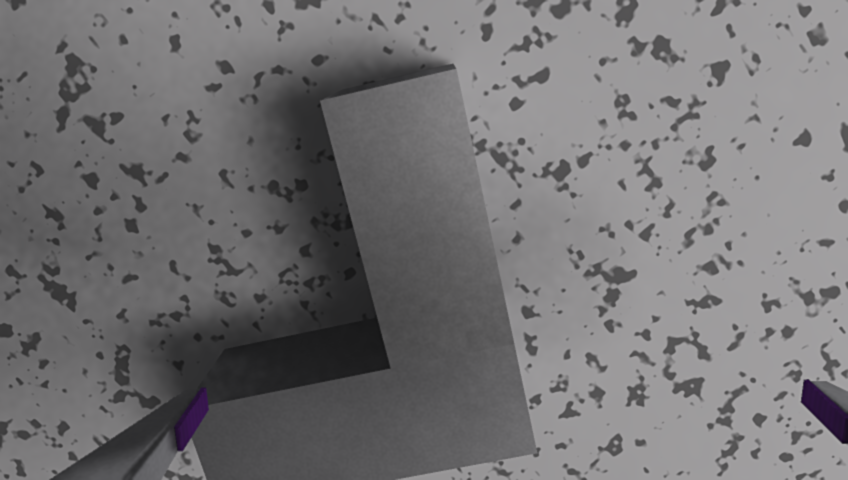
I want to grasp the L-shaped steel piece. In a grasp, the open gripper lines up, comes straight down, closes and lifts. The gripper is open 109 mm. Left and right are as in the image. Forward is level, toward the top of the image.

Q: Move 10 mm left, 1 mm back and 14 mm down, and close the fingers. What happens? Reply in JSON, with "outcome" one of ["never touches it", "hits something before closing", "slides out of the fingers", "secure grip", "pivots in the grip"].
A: {"outcome": "never touches it"}

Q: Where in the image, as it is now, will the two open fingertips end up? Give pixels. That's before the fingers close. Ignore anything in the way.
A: (181, 367) and (717, 359)
